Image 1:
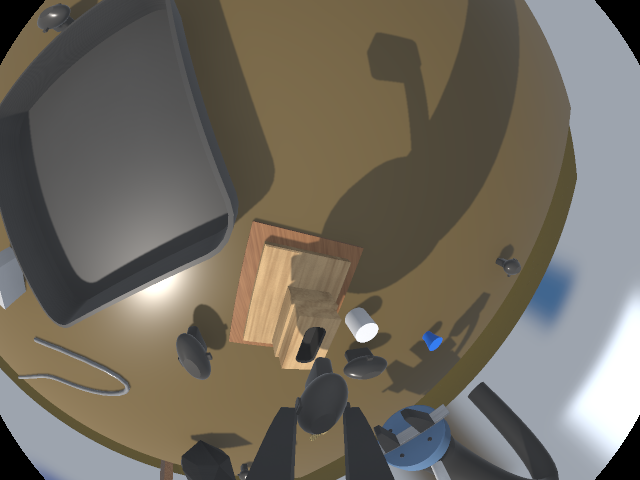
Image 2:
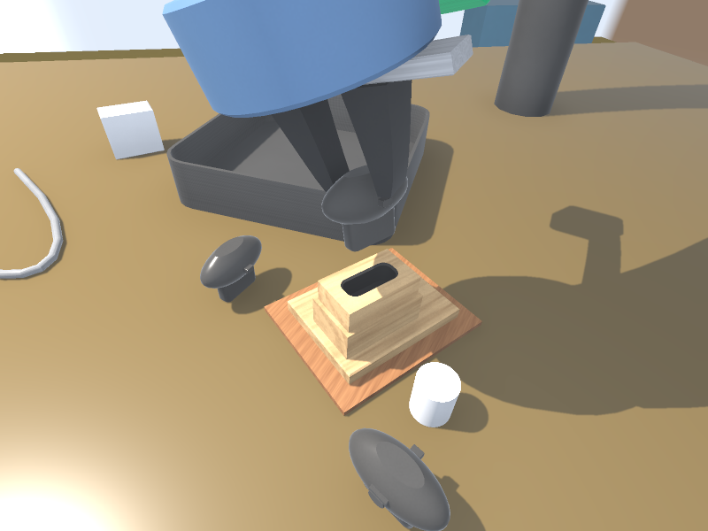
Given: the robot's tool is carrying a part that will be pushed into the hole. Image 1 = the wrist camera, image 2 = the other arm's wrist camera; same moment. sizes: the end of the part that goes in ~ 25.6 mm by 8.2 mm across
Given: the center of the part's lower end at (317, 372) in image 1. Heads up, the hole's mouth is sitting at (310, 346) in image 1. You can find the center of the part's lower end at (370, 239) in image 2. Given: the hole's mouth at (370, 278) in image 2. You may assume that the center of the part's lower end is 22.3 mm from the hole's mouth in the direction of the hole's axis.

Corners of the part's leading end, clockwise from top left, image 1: (316, 356), (331, 358), (318, 386), (304, 385)
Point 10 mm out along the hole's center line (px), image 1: (314, 357)
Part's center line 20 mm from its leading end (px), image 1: (320, 402)
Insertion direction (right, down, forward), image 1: [-0.29, -0.30, 0.91]
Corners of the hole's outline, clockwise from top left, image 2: (339, 283), (385, 261), (399, 273), (353, 297)
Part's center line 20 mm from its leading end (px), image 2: (367, 198)
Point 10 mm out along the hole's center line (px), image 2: (371, 263)
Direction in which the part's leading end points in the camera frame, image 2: [0.10, 0.84, 0.53]
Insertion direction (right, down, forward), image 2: [-0.04, 0.75, 0.66]
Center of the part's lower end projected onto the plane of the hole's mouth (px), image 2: (367, 275)
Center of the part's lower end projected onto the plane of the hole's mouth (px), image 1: (306, 345)

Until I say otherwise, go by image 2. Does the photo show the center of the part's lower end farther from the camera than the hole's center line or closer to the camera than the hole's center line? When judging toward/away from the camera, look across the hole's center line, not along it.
Farther

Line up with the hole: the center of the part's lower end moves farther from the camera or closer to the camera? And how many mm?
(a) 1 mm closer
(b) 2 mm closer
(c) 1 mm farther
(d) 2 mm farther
b

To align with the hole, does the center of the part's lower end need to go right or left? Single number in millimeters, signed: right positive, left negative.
1

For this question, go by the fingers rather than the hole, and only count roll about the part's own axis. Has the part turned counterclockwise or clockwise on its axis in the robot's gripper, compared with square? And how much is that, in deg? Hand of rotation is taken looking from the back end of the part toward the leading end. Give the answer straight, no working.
16° clockwise

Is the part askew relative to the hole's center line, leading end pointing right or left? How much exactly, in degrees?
9° right

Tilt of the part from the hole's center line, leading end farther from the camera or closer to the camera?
Closer

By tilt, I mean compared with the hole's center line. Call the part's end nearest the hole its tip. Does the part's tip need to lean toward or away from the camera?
It needs to lean away from the camera.

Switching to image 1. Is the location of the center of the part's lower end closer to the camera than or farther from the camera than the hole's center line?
Closer

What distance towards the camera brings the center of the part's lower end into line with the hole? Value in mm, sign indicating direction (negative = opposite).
-2

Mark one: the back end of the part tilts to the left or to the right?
left
